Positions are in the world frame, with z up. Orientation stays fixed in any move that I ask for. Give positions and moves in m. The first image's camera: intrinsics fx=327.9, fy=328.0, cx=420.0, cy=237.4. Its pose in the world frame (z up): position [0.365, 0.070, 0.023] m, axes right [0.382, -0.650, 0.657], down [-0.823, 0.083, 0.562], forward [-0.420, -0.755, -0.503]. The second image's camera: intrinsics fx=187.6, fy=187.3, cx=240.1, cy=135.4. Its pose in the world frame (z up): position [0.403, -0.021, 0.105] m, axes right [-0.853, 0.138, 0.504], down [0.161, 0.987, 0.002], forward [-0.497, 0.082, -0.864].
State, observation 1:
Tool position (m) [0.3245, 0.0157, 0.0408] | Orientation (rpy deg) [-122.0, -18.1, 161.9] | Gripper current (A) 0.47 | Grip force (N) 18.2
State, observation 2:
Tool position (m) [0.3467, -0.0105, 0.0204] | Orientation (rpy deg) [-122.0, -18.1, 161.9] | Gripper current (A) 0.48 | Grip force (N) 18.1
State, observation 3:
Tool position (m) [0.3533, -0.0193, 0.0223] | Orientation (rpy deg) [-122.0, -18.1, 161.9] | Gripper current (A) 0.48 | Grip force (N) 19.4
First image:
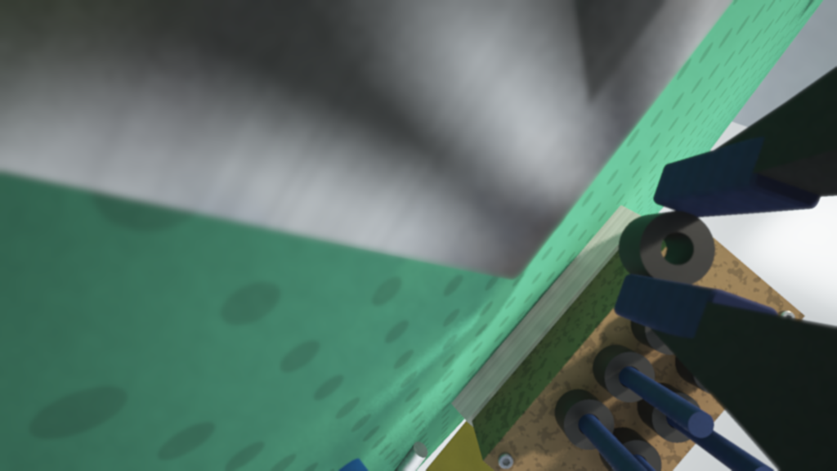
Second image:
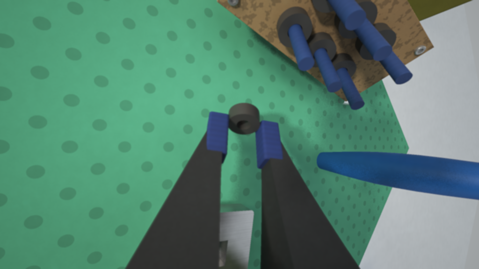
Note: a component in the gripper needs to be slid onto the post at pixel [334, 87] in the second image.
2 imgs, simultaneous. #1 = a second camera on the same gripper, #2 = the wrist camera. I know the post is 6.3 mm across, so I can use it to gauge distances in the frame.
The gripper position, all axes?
[0.3533, -0.0193, 0.0223]
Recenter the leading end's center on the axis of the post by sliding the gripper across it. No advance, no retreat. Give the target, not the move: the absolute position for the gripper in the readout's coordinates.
[0.3231, -0.0241, 0.0548]
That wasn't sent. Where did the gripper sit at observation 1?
[0.3245, 0.0157, 0.0408]
